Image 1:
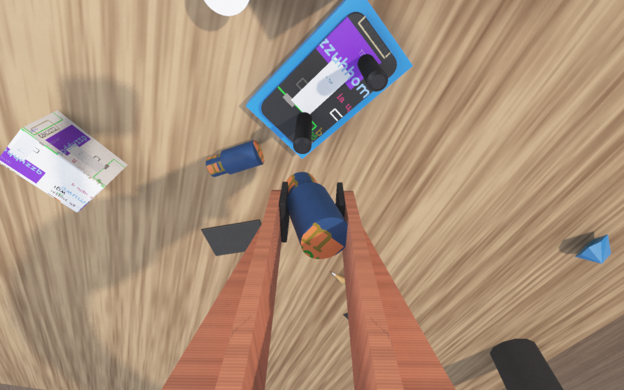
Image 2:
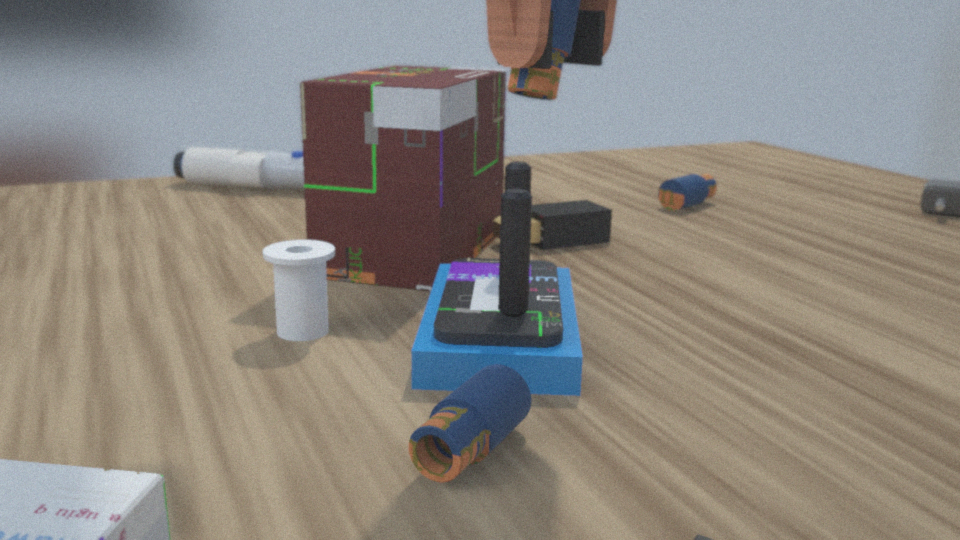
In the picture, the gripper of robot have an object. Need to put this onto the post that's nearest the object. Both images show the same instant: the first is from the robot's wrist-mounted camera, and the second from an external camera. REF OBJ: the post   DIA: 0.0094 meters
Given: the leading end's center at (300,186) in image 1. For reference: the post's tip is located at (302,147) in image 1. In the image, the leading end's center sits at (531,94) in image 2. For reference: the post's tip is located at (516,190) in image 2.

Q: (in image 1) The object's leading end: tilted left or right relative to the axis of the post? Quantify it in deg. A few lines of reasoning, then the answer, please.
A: Leading end at (300,186)
30 mm back along its center line: (320,227)
If it were straight, that would be at (296,233)
The difference has a component of 23.4 px right
At about 2.85 px/mm, that's 23.4 / 2.85 = 8.2 mm
Its rear end leans asin(8.2 / 30) = 16° that way, so its leading end points left
Answer: Left, 16°
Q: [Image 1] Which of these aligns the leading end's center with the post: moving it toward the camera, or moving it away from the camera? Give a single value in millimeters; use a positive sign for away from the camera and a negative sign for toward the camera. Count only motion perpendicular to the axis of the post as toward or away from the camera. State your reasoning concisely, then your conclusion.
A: Image 1: leading end at (300,186), post at (302,147)
Image 2: leading end at (531,94), post at (516,190)
Let g be the gap along the axis, d the offset away from image 1's camera, and s the offset to the right in image 1
s ≈ 0.5 mm
In image 1 it looks 16.8 mm out along the axis: 0.44 g + 0.9 d = 16.8
In image 2 it looks 27.3 mm out along the axis: 0.98 g - 0.16 d + 0.14 s = 27.3
Solving: g = 28.6 mm, d = 4.7 mm
Answer: -4.7
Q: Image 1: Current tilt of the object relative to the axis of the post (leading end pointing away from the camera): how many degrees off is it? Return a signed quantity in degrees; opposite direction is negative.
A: 5
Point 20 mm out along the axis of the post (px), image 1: (300,167)
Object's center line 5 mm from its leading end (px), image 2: (534,77)
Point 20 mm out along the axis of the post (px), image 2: (518,123)
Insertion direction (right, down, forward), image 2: [-0.02, 0.95, 0.30]
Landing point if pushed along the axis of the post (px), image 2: (528,193)
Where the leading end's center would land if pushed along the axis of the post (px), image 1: (302,155)
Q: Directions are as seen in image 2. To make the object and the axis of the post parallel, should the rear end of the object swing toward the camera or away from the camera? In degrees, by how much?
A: Toward, 14°
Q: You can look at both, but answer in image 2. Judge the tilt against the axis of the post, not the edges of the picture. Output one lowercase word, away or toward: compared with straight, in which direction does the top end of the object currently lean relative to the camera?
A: away
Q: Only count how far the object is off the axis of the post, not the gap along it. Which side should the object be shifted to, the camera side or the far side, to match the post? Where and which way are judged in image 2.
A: The far side, 3.1 mm.
